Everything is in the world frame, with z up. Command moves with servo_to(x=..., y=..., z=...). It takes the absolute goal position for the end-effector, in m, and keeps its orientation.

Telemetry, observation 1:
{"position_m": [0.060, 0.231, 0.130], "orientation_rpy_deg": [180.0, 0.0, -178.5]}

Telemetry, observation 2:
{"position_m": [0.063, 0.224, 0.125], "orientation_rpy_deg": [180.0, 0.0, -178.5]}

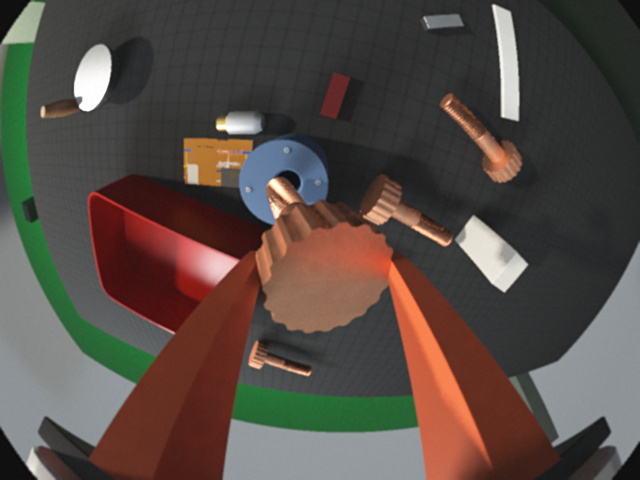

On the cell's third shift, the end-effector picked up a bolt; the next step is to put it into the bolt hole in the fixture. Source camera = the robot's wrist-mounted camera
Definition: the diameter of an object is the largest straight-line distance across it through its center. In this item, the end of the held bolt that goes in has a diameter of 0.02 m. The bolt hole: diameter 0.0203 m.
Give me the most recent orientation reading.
[180.0, 0.0, -178.5]
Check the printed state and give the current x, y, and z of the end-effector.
[0.063, 0.224, 0.125]
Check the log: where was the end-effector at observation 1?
[0.060, 0.231, 0.130]
